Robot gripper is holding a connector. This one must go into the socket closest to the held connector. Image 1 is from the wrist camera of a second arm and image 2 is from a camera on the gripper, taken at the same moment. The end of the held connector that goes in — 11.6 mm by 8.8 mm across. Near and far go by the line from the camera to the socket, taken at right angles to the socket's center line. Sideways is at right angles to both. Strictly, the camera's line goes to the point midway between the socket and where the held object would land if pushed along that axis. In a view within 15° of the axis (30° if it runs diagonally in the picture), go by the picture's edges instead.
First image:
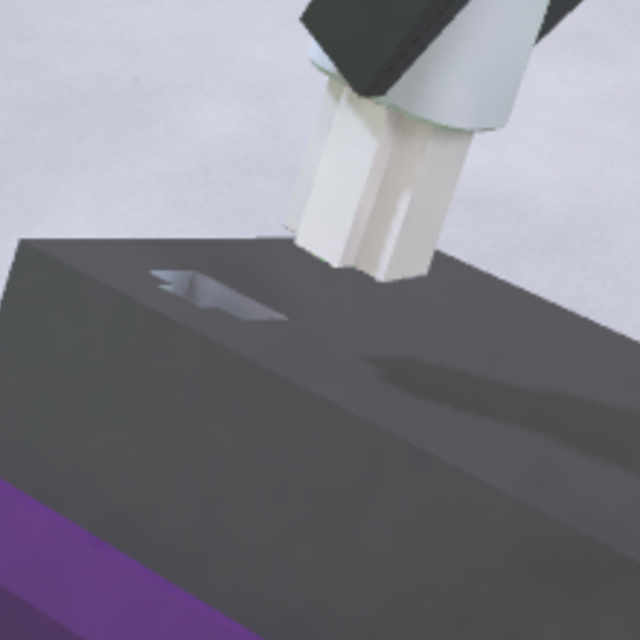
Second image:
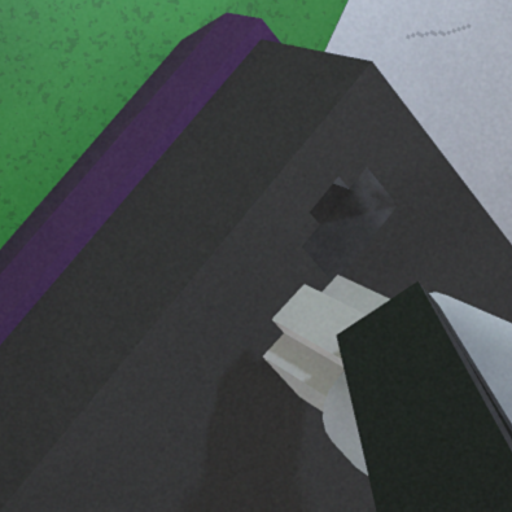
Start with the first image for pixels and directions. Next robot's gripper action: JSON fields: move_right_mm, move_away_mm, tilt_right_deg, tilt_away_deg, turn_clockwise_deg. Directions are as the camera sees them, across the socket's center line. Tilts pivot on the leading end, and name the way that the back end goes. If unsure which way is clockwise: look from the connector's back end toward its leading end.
{"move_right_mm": -10.5, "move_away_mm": 9.7, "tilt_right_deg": 0, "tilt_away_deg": 7, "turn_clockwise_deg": -2}
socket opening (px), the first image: (217, 294)
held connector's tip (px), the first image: (353, 251)
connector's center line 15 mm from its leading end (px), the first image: (405, 94)
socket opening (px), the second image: (350, 225)
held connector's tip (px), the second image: (317, 335)
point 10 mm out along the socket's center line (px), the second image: (411, 248)
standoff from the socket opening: 9.8 mm
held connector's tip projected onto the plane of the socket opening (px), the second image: (261, 307)
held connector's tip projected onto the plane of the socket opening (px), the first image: (319, 355)
